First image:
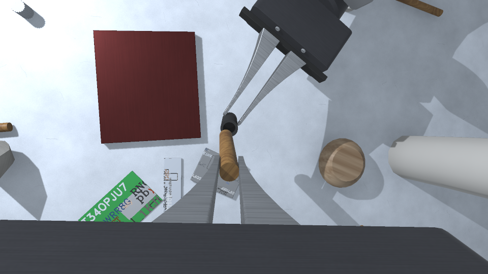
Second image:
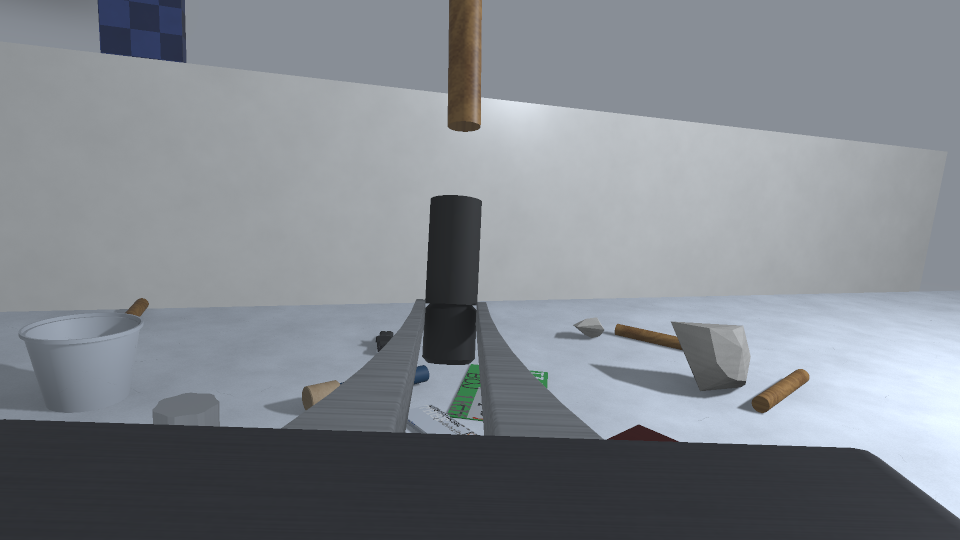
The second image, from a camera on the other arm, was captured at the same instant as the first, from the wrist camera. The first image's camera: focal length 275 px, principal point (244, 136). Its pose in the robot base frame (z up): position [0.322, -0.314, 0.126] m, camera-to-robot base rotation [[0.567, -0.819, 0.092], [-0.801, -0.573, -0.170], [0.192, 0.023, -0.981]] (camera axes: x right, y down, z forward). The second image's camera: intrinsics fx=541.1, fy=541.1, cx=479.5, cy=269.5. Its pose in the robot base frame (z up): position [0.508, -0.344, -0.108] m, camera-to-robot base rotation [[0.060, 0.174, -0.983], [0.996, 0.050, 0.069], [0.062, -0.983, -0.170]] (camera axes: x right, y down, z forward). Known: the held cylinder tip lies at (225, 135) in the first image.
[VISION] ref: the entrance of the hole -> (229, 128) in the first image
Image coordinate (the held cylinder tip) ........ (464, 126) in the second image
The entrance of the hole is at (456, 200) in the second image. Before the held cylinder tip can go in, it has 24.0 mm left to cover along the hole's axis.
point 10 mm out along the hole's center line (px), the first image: (229, 130)
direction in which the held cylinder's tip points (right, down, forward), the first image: [-0.09, -0.23, 0.97]
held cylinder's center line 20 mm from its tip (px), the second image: (464, 63)
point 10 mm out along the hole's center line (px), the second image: (457, 168)
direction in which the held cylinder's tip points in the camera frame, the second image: [-0.01, 1.00, -0.06]
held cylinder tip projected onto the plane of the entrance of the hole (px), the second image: (460, 202)
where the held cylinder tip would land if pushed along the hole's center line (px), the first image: (226, 129)
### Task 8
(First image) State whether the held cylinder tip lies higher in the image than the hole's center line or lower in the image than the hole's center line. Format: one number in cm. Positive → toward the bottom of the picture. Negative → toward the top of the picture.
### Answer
0.11
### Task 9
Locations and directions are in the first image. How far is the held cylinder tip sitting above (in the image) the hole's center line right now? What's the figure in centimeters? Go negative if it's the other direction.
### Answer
-0.11
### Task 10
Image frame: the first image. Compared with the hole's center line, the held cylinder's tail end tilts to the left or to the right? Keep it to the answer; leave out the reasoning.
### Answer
right
